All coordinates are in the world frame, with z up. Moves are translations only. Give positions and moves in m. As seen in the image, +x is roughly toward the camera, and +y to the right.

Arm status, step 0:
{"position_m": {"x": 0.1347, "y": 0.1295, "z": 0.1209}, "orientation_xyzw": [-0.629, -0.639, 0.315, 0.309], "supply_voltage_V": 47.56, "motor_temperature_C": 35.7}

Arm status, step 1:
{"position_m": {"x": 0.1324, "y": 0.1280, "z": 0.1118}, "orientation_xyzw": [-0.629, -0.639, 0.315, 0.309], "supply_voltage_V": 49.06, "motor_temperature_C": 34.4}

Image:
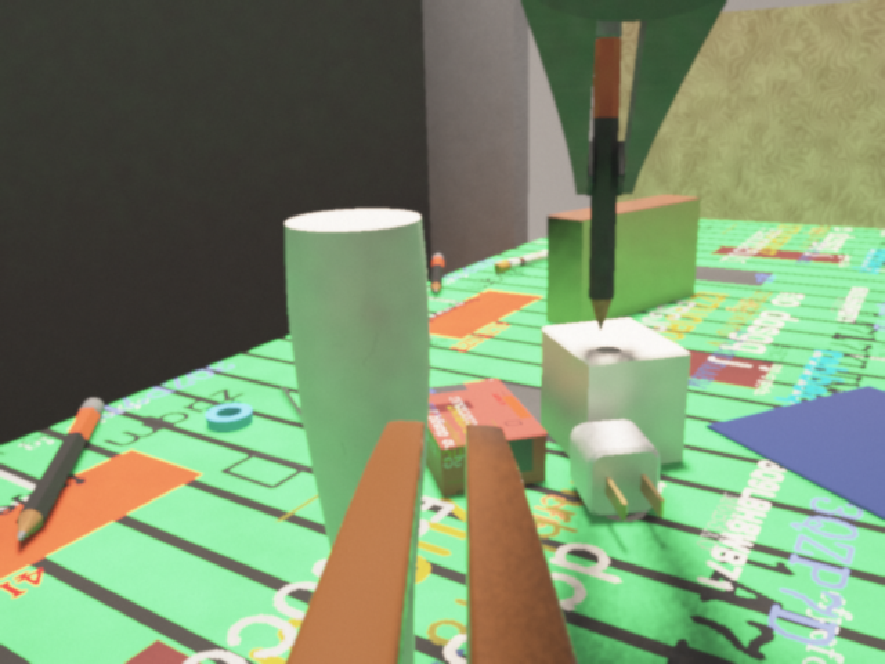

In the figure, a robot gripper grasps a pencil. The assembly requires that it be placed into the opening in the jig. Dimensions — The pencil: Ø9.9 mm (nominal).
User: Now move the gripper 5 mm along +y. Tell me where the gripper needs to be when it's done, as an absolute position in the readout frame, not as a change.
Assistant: {"x": 0.1324, "y": 0.1330, "z": 0.1118}
